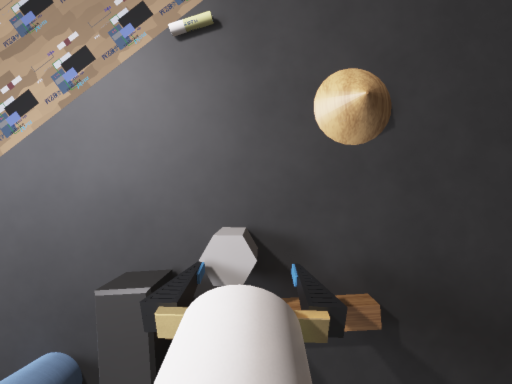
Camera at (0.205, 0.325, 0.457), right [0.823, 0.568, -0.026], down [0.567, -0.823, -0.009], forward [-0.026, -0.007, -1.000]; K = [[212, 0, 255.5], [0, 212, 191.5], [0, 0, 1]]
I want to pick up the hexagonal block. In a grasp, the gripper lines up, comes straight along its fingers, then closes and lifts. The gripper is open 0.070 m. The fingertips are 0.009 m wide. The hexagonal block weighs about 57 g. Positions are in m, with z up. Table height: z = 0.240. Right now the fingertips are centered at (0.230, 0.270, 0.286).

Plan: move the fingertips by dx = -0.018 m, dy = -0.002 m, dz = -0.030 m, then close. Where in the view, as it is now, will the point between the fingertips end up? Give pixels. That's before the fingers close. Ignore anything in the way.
(233, 247)

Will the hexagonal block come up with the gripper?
Yes

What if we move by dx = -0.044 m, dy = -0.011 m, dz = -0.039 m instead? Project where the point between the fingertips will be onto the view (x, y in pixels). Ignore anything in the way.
(208, 237)

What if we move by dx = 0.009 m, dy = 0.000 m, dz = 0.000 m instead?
(257, 274)

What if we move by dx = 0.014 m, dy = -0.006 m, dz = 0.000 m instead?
(258, 283)
